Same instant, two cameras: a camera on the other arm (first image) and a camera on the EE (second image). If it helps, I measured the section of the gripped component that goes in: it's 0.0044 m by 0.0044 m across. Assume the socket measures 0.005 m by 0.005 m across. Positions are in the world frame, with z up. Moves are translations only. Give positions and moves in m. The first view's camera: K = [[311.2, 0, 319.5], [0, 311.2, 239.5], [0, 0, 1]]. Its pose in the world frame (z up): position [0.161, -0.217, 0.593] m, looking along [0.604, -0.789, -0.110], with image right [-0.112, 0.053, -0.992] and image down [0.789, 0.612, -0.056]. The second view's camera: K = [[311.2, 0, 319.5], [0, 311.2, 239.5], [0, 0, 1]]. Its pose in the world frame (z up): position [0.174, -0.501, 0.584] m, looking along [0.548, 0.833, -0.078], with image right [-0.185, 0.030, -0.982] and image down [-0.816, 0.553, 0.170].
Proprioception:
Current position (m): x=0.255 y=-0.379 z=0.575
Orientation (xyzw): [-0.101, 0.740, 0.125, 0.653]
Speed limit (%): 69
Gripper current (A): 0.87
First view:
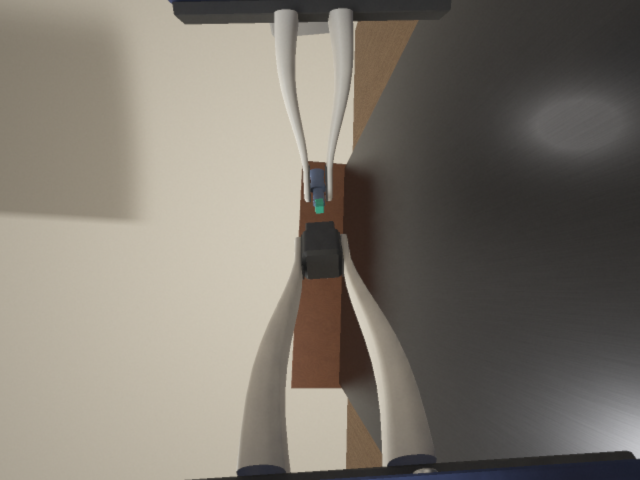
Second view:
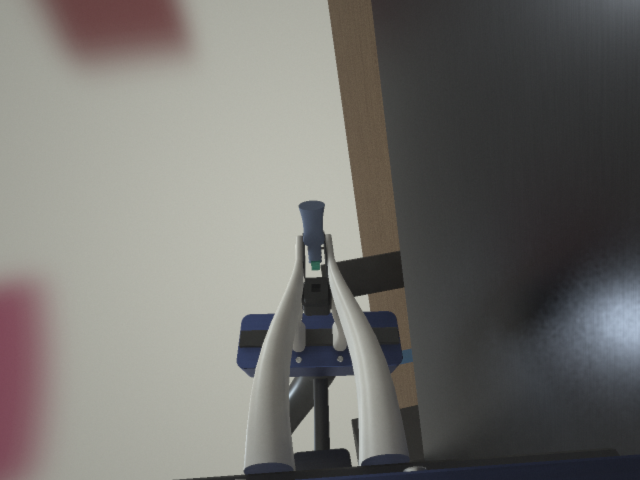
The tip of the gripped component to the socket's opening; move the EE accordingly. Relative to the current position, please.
x=-0.001 y=0.023 z=0.001
